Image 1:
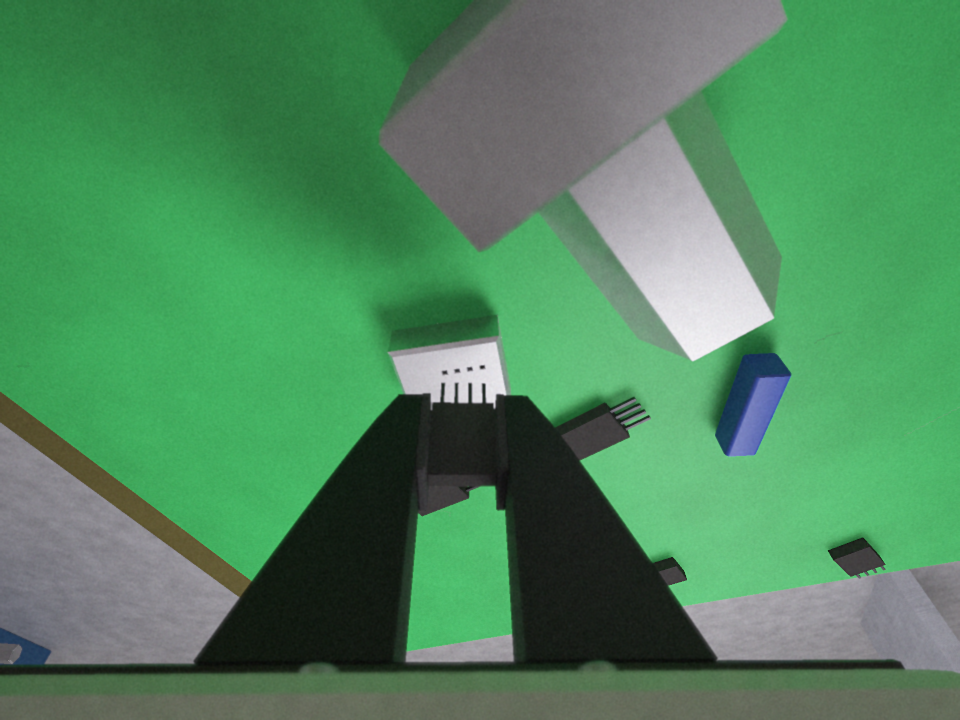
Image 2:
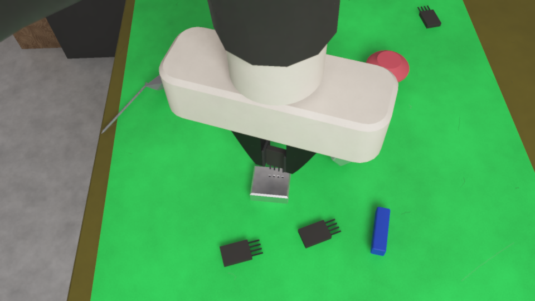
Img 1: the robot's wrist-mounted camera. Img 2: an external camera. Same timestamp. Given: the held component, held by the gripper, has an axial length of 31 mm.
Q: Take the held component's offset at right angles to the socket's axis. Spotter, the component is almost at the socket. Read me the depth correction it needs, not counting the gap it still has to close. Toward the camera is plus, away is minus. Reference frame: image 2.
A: +1.4 mm
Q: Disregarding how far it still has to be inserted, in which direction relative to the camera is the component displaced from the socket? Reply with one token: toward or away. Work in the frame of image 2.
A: away
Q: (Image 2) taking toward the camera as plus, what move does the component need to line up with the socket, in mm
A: +1.4 mm
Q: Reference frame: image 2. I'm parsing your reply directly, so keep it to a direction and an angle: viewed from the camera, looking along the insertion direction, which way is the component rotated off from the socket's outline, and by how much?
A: clockwise 11.6°
